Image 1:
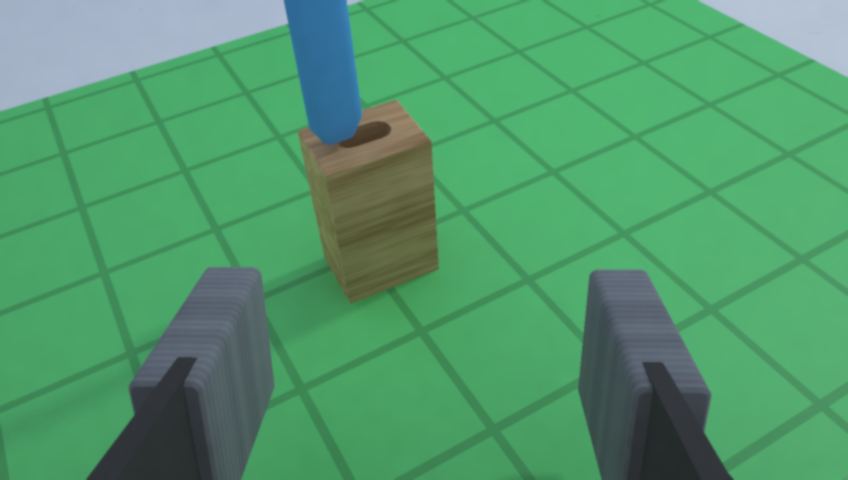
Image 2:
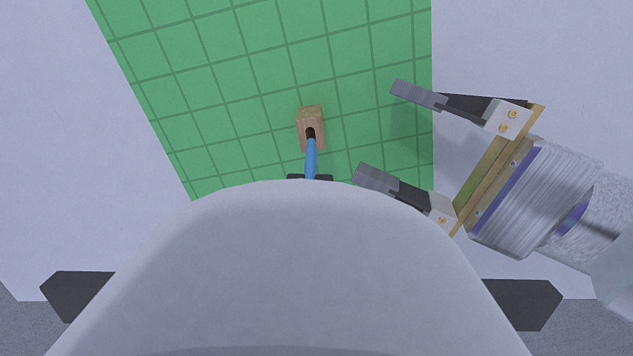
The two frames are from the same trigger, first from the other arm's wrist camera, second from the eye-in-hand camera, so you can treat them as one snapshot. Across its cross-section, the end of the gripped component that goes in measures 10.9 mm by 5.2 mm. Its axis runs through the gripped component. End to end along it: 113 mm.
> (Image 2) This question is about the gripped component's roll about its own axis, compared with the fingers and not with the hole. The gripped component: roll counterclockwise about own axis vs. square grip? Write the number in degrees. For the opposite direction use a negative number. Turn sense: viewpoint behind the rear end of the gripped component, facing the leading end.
13

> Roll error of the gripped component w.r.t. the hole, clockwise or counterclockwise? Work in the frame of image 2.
Counterclockwise

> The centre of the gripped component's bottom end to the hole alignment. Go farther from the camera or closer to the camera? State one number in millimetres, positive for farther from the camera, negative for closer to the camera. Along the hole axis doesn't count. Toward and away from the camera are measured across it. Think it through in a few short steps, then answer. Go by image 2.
Image 2: leading end at (312, 143), hole at (310, 135)
Image 1: leading end at (338, 137), hole at (363, 134)
Let g be the gap along the axis, d the offset away from image 2's camera, and s the offset to the right in image 2
s ≈ 1.2 mm
In image 2 it looks 5.1 mm out along the axis: 0.33 g + 0.95 d - 0.01 s = 5.1
In image 1 it looks 0.0 mm out along the axis: 0.81 g - 0.05 d - 0.58 s = 0.0
Solving: g = 1.2 mm, d = 5.0 mm
So: -5.0
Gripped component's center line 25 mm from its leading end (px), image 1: (319, 21)
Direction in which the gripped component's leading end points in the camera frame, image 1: [0.05, 0.71, 0.70]
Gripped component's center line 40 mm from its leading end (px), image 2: (310, 170)
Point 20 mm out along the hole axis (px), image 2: (309, 146)
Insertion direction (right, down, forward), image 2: [0.00, -0.47, 0.88]
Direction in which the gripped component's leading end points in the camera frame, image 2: [0.00, -0.47, 0.88]
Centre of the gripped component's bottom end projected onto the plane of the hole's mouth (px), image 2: (312, 143)
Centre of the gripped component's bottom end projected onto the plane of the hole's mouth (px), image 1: (339, 142)
